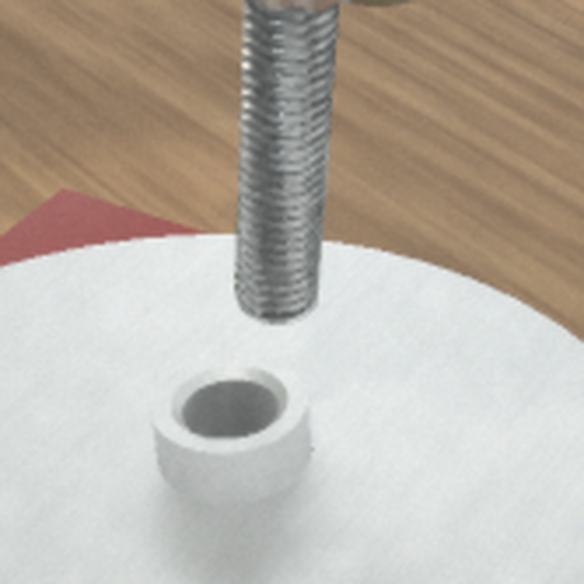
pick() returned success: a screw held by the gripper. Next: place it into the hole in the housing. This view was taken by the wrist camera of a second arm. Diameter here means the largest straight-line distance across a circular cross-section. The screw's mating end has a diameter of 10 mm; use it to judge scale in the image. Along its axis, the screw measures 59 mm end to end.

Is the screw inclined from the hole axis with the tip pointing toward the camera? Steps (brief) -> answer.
If it were straight, the screw would be seen about 55° from end-on
It's seen about 45° from end-on
Its top leans 55 - 45 = 10° toward the camera, so its tip points away from the camera
=> no
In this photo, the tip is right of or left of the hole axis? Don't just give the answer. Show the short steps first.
Tip at (276, 297), hole at (229, 401)
Gap along the axis ≈ 10.2 mm
Pushed straight in, it lands at (282, 365)
Its miss has a component of 56.1 px right
Scale that way ≈ 8.37 px/mm
Offset = 56.1 / 8.37 = 6.7 mm
=> right
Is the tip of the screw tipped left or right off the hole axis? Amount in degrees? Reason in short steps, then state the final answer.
Tip at (276, 297)
30 mm back along its center line: (286, 98)
If it were straight, that would be at (256, 71)
The difference has a component of 26.2 px right
At about 9.37 px/mm, that's 26.2 / 9.37 = 2.8 mm
Its top leans asin(2.8 / 30) = 5° that way, so its tip points left
=> 5 degrees left
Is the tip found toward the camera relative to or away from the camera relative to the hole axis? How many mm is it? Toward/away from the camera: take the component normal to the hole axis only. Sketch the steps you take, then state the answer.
Tip at (276, 297), hole at (229, 401)
Gap along the axis ≈ 10.2 mm
Pushed straight in, it lands at (282, 365)
Its miss has a component of 30.9 px away from the camera
Scale that way ≈ 5.13 px/mm
Offset = 30.9 / 5.13 = 6.0 mm
=> 6.0 mm away
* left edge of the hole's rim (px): (180, 406)
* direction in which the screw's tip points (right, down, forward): [-0.10, 0.67, 0.73]
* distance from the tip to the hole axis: 9.0 mm
